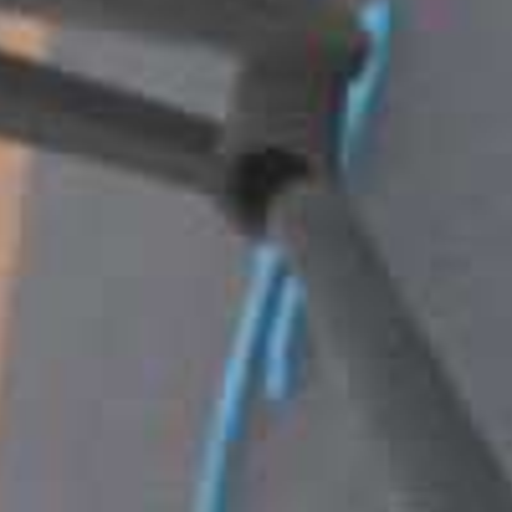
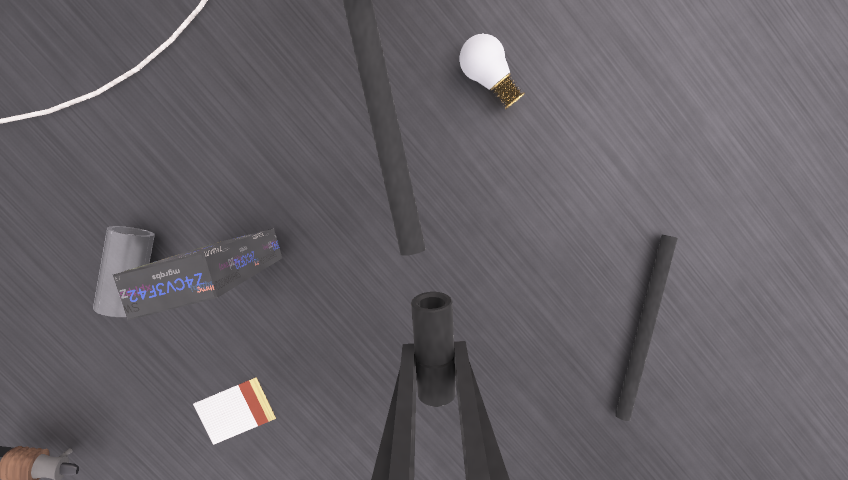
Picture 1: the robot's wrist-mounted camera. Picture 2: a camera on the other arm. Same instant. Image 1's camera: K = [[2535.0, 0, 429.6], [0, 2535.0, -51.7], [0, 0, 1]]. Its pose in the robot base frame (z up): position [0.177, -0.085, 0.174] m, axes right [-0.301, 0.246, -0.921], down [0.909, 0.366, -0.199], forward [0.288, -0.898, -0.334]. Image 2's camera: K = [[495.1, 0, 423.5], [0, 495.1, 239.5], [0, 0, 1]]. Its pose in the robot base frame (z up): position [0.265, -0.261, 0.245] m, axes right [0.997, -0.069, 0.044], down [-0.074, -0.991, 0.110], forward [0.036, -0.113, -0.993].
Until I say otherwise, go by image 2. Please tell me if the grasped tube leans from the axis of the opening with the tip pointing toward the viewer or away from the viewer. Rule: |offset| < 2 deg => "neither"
toward
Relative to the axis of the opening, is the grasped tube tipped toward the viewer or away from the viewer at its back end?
away
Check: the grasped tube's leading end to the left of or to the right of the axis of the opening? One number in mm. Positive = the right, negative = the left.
-4.5
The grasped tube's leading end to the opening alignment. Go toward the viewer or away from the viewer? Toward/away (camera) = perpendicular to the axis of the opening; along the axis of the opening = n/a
toward
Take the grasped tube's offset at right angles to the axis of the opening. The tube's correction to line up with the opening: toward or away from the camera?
Toward
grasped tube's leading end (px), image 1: (309, 218)
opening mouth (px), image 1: (275, 187)
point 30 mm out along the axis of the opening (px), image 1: (251, 327)
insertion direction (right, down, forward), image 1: [0.01, -0.30, 0.95]
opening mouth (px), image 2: (431, 300)
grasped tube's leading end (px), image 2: (413, 251)
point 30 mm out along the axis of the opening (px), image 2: (426, 203)
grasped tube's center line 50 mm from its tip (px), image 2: (373, 73)
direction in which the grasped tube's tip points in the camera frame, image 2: [0.21, 0.96, 0.20]
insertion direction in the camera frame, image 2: [0.06, 0.93, 0.37]
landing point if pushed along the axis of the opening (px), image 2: (416, 297)
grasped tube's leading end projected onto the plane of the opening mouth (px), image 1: (317, 155)
